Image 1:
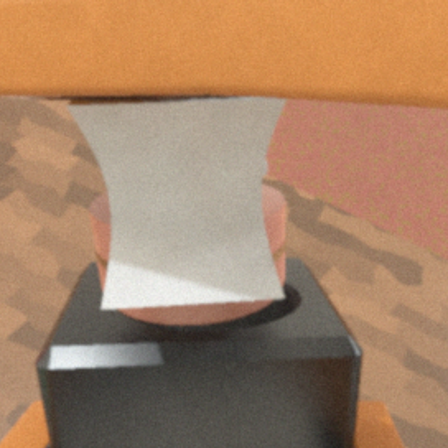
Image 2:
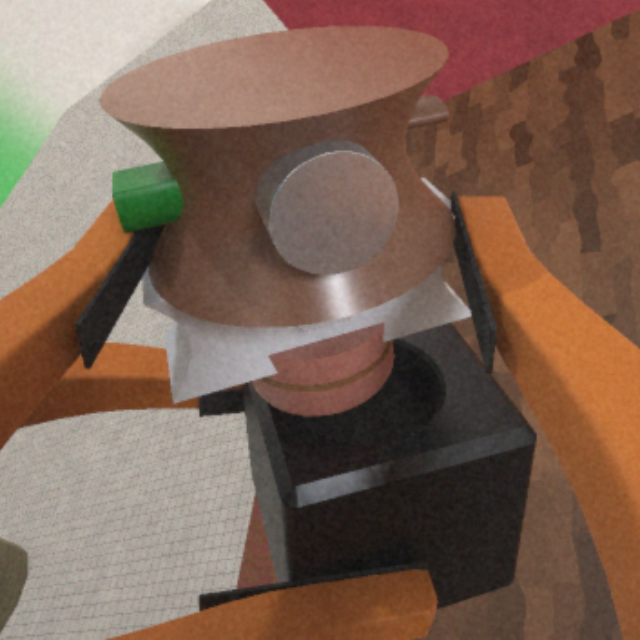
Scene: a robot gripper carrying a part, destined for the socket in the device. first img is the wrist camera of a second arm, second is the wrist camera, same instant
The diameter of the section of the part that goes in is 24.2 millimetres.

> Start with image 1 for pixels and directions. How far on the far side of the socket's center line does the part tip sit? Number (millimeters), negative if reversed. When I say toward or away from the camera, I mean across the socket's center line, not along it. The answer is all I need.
-6.9

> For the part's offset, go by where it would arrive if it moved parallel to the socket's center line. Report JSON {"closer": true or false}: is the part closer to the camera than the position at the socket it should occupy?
{"closer": true}

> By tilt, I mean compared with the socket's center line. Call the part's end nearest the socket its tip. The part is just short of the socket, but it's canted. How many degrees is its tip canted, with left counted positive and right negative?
-2°

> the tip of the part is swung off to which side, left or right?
right

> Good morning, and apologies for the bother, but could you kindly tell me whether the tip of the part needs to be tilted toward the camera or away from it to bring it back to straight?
Toward

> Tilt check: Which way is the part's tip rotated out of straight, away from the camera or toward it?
The tip is rotated 5° away from the camera.

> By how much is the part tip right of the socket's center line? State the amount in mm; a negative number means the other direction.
-2.0

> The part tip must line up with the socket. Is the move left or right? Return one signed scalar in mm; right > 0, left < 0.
2.0

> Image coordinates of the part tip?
[195, 286]

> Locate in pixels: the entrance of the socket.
[209, 296]

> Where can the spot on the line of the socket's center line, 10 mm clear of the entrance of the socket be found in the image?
[207, 228]

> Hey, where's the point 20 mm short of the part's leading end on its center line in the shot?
[182, 126]

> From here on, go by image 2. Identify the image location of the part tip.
[322, 365]

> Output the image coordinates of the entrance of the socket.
[365, 382]

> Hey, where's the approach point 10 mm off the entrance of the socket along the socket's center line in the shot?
[365, 335]

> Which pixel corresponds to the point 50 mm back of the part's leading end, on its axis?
[276, 76]

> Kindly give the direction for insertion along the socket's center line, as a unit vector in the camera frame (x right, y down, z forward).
[0.02, 0.89, 0.45]

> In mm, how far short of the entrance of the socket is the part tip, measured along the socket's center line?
3.8 mm

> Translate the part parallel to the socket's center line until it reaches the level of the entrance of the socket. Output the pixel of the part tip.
[323, 383]

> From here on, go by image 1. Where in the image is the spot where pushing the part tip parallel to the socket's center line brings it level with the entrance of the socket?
[196, 313]

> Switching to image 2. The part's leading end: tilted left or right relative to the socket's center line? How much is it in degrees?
Right, 6°

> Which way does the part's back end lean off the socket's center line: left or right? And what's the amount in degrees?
Left, 6°

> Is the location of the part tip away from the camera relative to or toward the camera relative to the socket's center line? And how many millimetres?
0.0 mm

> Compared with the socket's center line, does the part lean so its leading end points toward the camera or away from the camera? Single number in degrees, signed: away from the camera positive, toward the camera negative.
0

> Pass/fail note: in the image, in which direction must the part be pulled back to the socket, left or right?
Right

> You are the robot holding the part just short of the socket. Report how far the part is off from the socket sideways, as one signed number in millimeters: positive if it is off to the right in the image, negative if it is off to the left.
-7.2 mm
